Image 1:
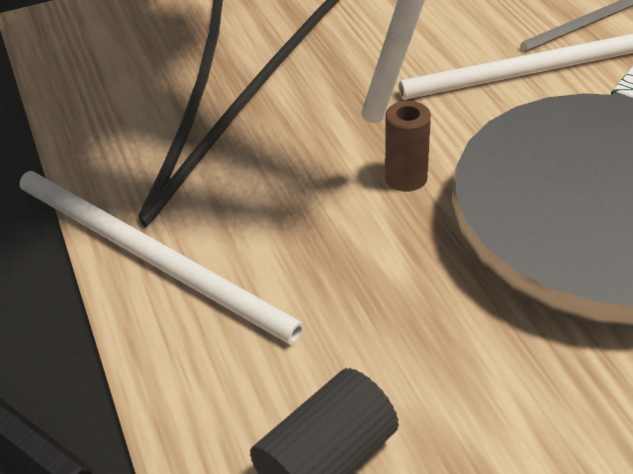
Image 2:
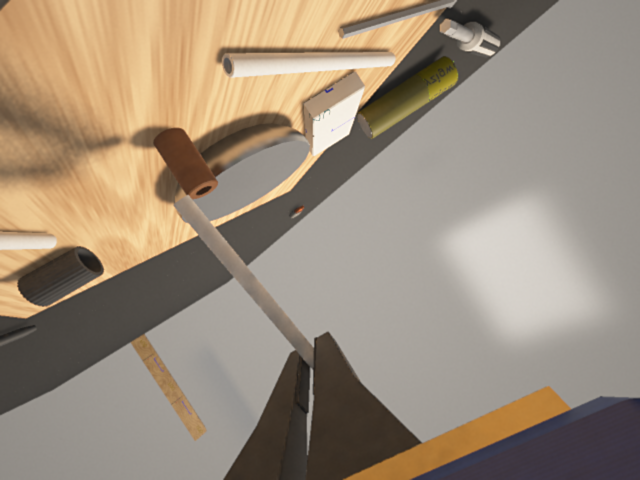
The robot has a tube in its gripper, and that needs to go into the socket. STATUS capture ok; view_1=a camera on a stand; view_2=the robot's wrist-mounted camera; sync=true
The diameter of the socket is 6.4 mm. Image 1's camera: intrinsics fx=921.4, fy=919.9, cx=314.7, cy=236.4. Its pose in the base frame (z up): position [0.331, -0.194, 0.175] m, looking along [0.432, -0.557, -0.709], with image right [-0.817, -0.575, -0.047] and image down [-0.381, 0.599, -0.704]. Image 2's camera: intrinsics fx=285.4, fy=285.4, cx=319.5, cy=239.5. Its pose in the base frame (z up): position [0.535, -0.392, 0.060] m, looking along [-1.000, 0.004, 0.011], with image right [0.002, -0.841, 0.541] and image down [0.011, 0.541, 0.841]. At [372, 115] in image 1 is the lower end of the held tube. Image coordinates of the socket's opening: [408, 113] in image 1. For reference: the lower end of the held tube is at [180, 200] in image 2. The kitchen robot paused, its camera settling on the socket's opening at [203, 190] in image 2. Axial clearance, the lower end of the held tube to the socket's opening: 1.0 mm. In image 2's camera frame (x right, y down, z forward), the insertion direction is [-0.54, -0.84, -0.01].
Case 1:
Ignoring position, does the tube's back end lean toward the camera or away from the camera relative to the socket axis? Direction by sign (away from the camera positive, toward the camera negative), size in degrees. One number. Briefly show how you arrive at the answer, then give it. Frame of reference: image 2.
If it were straight, the tube would be seen about 71° from end-on
It's seen about 84° from end-on
Its back end leans 84 - 71 = 13° away from the camera, so its tip points toward the camera
So: +13
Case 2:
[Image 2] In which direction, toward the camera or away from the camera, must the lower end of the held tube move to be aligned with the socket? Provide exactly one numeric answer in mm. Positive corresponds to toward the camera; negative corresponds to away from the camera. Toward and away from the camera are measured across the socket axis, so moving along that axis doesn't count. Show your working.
Image 2: tip at [180, 200], socket at [203, 190]
Image 1: tip at [372, 115], socket at [408, 113]
Let g be the gap along the axis, d the offset away from image 2's camera, and s the offset to the right in image 2
s ≈ -8.4 mm
In image 2 it looks -0.8 mm out along the axis: 0.95 g + 0.32 d + 0.01 s = -0.8
In image 1 it looks -0.6 mm out along the axis: 0.79 g - 0.44 d + 0.42 s = -0.6
Solving: g = 0.9 mm, d = -5.0 mm
So: -5.0
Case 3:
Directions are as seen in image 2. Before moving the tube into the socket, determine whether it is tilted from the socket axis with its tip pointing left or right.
Left
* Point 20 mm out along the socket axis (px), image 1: [410, 50]
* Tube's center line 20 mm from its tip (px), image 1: [391, 58]
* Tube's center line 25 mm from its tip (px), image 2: [227, 256]
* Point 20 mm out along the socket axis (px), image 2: [233, 236]
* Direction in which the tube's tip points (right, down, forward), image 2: [-0.56, -0.79, -0.27]
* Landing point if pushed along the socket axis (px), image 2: [179, 197]
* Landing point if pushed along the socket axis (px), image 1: [372, 117]
